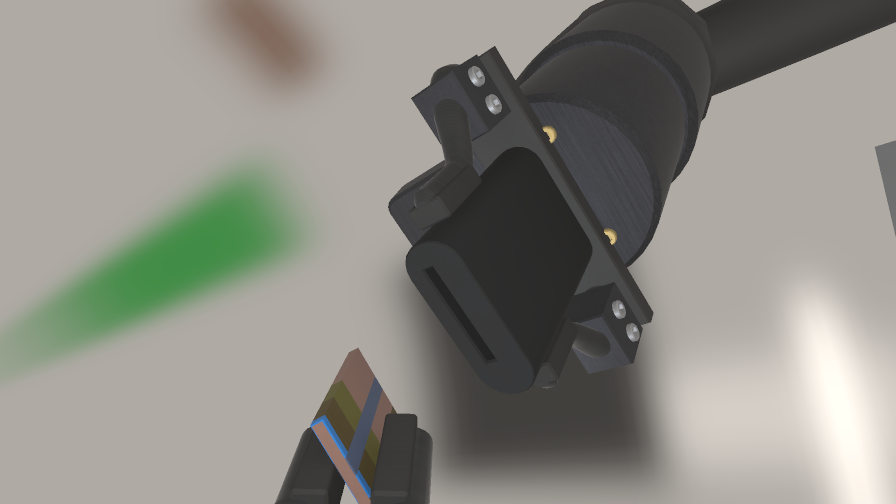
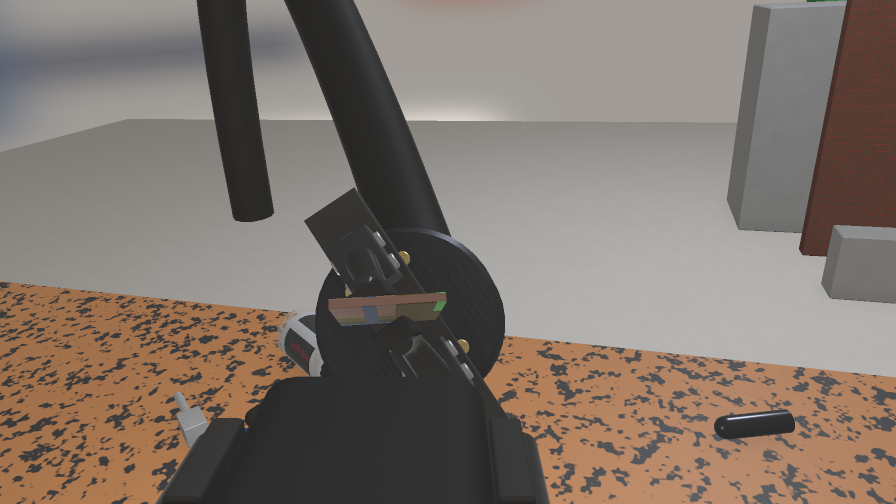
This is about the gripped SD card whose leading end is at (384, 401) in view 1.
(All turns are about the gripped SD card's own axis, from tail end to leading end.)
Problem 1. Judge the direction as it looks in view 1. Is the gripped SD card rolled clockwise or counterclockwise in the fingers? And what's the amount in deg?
Counterclockwise, 30°
